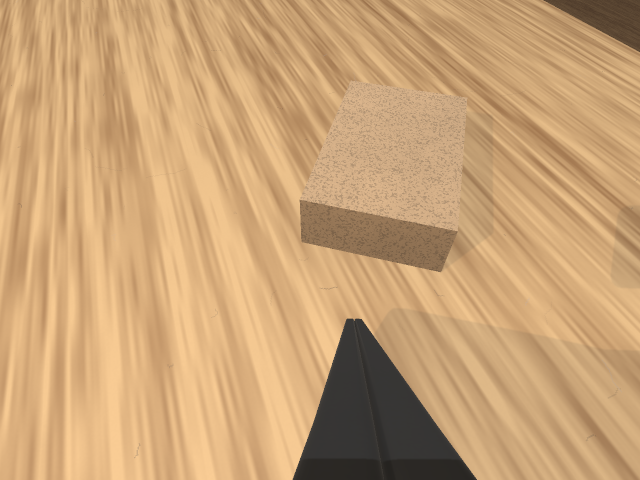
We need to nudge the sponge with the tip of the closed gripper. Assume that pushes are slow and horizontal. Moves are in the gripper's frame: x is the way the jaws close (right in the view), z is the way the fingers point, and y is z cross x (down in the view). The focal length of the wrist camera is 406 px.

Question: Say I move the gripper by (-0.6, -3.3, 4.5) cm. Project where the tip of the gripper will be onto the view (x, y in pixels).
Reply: (336, 210)

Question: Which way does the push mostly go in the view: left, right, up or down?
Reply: up

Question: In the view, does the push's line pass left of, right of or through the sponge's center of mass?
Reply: Left of it

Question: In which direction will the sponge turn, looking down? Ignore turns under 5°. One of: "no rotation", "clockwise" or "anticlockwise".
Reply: clockwise
